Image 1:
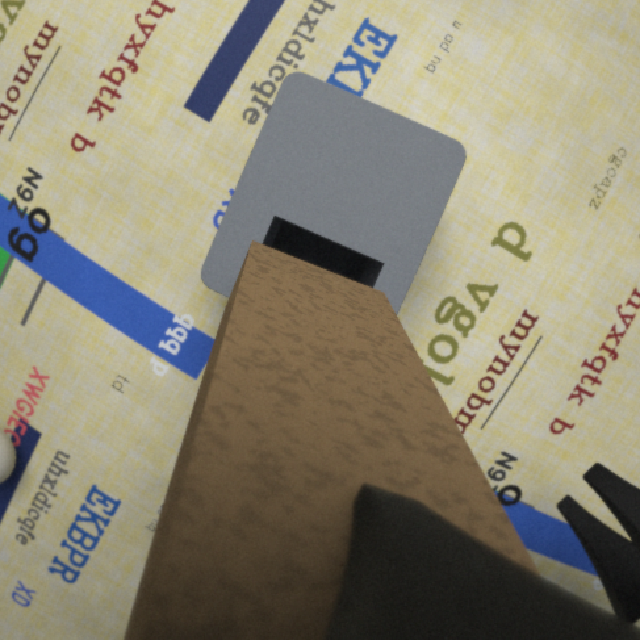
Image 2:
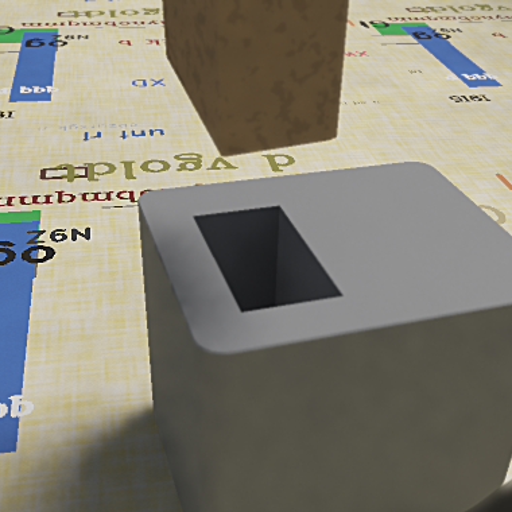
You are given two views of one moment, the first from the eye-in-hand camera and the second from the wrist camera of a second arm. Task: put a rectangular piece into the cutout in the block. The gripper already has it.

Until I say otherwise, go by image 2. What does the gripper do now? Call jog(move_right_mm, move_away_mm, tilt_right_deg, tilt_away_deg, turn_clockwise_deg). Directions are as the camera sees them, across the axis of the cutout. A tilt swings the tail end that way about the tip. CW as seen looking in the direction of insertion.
jog(4.3, 1.0, 1, 7, 1)

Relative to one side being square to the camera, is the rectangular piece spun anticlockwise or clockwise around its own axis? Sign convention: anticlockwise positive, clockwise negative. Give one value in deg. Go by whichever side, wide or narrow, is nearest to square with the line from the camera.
17.4

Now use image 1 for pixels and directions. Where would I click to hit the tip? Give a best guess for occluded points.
(304, 299)

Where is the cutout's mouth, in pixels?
(316, 268)

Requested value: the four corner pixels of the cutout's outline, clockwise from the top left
(274, 215), (384, 263), (358, 320), (249, 272)

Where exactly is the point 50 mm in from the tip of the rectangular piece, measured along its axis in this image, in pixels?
(310, 367)

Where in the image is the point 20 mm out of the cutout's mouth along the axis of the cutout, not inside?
(314, 277)

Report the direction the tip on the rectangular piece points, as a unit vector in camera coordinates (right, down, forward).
[-0.08, -0.09, 0.99]

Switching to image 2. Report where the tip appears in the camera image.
(245, 99)

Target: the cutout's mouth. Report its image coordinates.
(262, 253)

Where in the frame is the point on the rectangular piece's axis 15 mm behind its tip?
(245, 20)

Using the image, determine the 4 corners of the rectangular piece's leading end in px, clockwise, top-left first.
(172, 63), (261, 52), (329, 140), (225, 157)

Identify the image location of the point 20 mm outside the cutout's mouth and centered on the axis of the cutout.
(265, 168)

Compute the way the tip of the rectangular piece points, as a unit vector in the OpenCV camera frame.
[-0.02, 0.73, 0.69]

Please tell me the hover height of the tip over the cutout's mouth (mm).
35 mm

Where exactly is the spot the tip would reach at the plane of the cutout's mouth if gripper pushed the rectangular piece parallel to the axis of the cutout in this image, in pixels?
(242, 255)

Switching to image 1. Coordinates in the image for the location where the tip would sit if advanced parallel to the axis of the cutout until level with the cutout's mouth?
(310, 279)
